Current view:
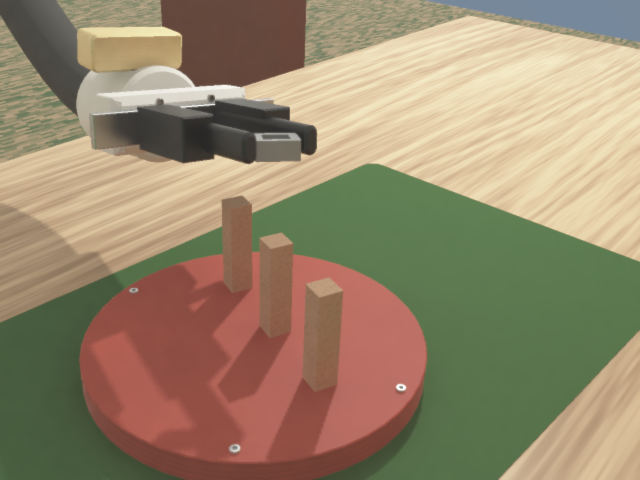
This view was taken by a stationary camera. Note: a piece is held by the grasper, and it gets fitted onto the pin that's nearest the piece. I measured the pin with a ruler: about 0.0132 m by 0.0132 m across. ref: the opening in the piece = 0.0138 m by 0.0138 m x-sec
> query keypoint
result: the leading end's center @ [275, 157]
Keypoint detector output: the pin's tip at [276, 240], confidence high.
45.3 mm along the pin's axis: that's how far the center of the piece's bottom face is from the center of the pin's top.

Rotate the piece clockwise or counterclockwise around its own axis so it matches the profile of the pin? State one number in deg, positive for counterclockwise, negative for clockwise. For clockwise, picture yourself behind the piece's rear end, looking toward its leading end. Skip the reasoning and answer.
+20.8

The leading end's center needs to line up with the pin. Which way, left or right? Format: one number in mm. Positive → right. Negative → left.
+0.7

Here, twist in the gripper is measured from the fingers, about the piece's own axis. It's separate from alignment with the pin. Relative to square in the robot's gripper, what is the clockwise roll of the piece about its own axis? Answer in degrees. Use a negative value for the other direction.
+29.8

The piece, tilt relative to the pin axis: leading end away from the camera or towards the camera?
towards

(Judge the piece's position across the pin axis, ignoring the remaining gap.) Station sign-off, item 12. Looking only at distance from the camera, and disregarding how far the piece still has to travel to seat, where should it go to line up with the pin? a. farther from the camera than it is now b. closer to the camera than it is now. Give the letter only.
b

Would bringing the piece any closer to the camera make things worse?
No

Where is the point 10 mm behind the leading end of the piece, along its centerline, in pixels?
[275, 137]

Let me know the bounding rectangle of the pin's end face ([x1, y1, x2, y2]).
[259, 232, 293, 248]

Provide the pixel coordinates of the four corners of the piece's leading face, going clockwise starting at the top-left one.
[251, 153], [295, 152], [301, 161], [255, 162]

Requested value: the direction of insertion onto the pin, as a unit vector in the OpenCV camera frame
[-0.04, 0.87, 0.48]

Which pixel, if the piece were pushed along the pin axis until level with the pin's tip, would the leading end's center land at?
[275, 235]

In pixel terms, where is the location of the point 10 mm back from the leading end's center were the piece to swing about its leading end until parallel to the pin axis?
[276, 138]
